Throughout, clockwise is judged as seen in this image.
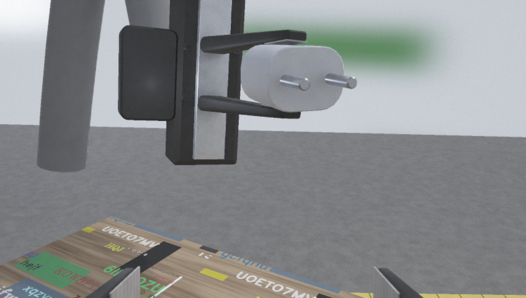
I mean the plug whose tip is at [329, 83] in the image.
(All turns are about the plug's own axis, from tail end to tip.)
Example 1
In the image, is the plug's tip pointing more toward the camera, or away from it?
toward

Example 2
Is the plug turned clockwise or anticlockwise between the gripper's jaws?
anticlockwise
